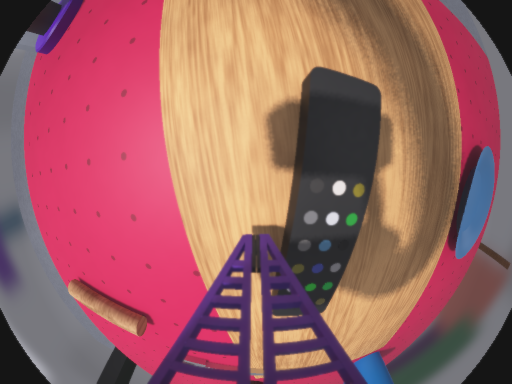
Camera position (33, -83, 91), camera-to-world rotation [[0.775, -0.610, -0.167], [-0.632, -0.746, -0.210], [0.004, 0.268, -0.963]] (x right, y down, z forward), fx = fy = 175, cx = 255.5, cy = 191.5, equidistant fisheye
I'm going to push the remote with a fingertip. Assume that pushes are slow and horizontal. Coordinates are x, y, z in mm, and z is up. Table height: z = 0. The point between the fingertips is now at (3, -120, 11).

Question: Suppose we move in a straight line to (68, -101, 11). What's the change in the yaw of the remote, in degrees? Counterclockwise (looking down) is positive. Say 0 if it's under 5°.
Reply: -15
